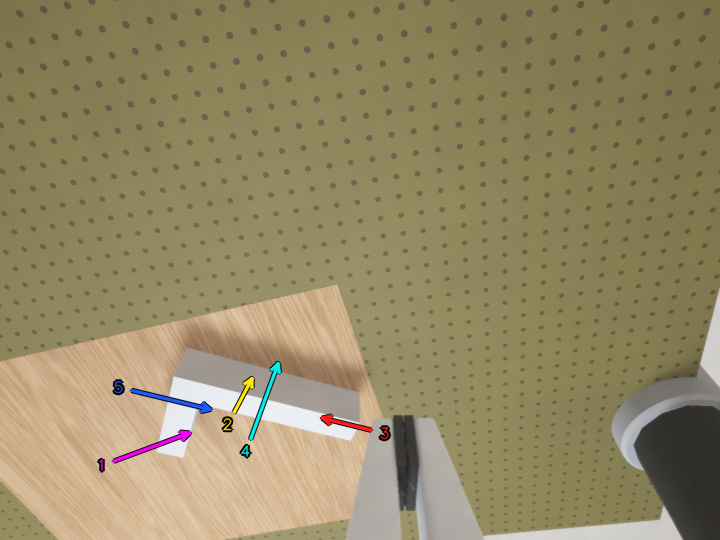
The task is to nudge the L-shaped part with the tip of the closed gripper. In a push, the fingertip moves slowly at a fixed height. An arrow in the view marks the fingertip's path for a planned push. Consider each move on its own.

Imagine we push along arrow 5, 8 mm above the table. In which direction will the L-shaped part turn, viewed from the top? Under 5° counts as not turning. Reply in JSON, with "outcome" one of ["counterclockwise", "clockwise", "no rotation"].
{"outcome": "counterclockwise"}

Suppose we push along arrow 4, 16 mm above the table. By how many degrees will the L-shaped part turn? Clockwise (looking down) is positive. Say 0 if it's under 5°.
-24
